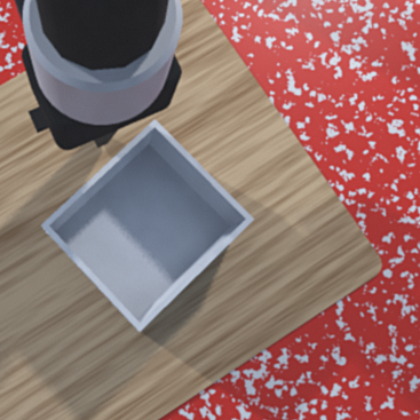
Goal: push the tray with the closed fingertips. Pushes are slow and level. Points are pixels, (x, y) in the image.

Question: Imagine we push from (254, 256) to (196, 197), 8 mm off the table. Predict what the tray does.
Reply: It slides, and turns counterclockwise by about 30° (seen from above).
